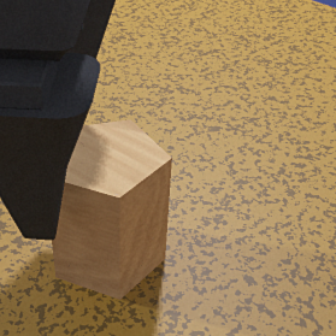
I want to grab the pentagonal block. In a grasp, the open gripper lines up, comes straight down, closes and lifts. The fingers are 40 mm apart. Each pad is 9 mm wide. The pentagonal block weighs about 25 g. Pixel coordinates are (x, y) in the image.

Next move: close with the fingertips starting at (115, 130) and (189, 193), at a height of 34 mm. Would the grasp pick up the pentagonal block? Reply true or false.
true
